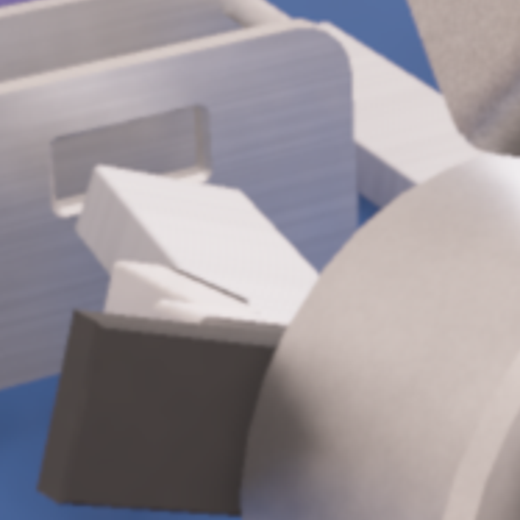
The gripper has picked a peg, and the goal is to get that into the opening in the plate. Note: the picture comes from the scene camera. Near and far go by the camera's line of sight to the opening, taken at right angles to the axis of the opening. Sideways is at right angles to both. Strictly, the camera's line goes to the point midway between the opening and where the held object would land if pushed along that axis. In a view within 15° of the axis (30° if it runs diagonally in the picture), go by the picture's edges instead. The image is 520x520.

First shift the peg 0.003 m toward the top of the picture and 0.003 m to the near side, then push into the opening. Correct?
No. Swing the peg's back end 4 degrees toward the top of the picture and 4 degrees to the far side, pivoting on its tip. Twist it 22 degrees counterclockwise, as seen from its back end. Then make that move, and guide it straight in.
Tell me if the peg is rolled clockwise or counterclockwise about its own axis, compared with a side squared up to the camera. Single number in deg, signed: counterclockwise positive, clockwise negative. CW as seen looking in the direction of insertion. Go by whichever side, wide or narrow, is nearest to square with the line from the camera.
35
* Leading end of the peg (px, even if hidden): (157, 209)
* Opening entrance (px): (131, 159)
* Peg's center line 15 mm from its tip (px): (194, 252)
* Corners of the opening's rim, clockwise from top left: (53, 143), (203, 108), (207, 175), (58, 211)
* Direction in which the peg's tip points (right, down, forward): [-0.39, -0.33, 0.86]
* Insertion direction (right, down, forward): [-0.47, -0.31, 0.83]
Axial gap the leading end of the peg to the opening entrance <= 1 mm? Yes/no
No
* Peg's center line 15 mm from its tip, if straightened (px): (204, 250)
